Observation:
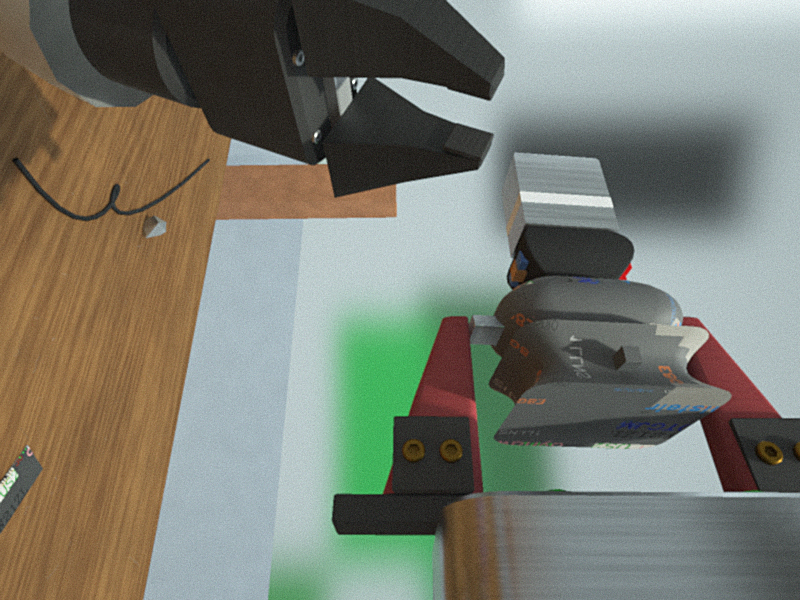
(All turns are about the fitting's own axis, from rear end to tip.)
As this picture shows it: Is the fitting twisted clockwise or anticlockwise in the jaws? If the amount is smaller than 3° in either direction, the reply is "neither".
Clockwise

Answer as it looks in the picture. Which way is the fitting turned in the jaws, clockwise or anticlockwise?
Clockwise

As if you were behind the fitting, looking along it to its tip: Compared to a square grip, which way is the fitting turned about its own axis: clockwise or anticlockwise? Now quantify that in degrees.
5° clockwise

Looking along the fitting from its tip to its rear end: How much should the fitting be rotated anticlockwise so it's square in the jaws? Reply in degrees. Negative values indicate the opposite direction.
-5

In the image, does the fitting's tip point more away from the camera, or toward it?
Away
